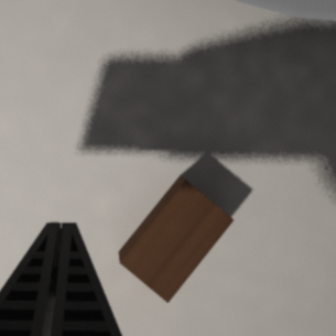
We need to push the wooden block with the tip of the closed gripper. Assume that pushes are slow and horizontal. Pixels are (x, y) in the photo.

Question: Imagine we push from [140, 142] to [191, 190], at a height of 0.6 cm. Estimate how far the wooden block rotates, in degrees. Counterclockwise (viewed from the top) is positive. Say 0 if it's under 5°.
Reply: -36
